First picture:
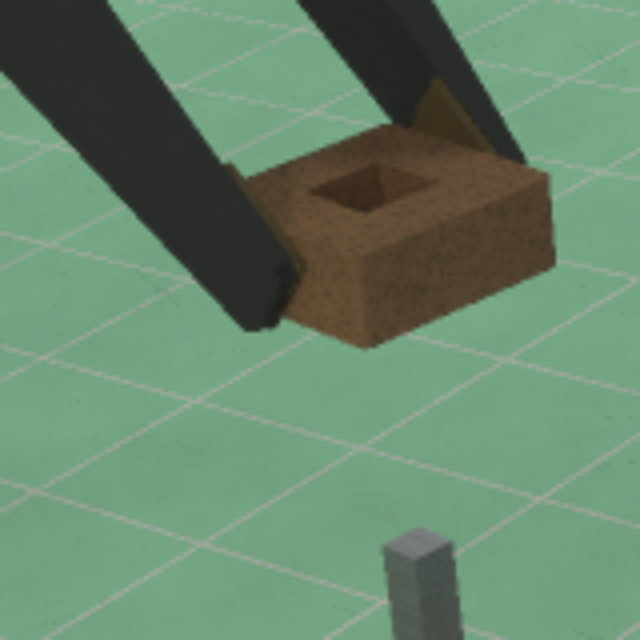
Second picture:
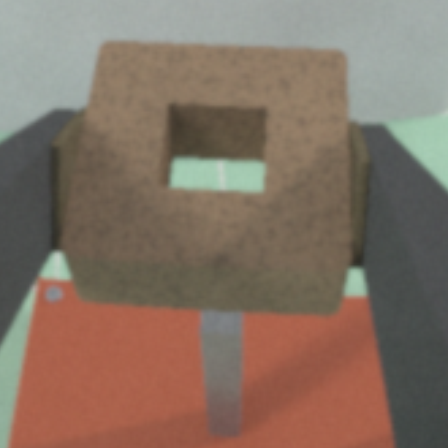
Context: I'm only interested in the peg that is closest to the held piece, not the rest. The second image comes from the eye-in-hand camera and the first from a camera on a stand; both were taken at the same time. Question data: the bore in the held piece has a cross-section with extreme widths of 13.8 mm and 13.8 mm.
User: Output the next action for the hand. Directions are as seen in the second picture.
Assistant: It's lined up and straight, so push it straight on.
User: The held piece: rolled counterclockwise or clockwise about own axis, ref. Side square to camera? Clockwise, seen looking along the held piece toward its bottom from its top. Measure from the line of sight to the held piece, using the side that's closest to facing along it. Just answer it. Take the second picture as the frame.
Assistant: Clockwise
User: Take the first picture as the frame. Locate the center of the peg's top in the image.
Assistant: [417, 542]
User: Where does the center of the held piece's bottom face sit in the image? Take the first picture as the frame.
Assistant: [382, 277]
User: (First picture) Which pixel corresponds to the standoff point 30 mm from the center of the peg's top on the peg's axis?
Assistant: [394, 358]
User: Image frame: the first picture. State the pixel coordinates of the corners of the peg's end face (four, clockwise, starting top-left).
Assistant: [381, 545], [419, 526], [452, 540], [414, 559]
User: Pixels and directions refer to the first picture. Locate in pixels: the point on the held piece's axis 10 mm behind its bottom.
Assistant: [374, 210]
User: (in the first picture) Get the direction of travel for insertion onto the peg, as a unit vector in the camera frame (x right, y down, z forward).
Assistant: [0.10, 0.81, 0.57]
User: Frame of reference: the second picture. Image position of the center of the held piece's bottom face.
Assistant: [216, 199]
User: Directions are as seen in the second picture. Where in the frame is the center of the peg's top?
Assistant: [222, 314]
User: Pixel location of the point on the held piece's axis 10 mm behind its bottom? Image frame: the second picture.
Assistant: [214, 160]
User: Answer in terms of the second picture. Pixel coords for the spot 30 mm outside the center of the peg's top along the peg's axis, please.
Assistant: [219, 235]
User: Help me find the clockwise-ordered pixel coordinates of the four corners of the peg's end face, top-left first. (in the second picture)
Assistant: [202, 294], [243, 297], [241, 334], [199, 331]
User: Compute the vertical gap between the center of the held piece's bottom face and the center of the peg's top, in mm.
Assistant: 42 mm
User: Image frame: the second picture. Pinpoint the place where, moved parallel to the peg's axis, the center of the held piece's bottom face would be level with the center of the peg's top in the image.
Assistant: [220, 318]
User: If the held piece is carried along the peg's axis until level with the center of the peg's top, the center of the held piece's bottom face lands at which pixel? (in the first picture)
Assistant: [414, 540]
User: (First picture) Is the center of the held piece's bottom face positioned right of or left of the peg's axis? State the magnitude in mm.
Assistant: 0 mm
